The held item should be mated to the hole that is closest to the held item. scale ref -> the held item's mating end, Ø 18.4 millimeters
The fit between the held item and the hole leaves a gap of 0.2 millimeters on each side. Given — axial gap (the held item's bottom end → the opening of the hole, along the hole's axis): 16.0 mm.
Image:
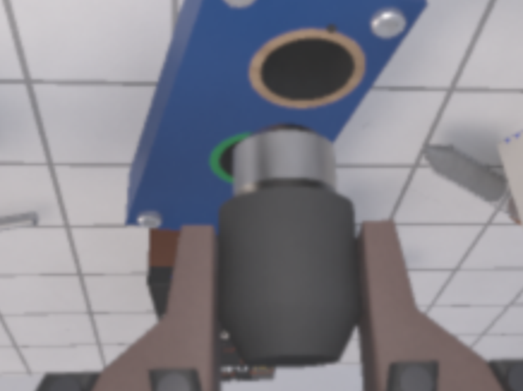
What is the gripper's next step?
Swing the held item's back end 3 degrees to the right and 11 degrees nearer to the camera, pivoting on its leading end. Shift the held item 5.9 mm to the right. Then slide it straight in.

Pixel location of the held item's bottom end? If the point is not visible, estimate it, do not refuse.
(283, 139)

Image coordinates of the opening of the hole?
(307, 70)

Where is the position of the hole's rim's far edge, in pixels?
(309, 100)

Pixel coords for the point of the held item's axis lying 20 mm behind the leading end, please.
(287, 244)

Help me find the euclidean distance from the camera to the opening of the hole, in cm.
13.8 cm

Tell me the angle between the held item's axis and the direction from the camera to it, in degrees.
65 degrees

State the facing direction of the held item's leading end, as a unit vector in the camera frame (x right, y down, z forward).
[-0.03, -0.90, 0.44]

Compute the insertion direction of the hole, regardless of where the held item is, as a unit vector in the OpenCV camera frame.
[-0.06, -0.80, 0.60]

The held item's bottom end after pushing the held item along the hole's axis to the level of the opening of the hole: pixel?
(277, 73)

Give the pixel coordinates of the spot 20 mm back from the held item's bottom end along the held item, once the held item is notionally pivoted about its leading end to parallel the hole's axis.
(292, 235)
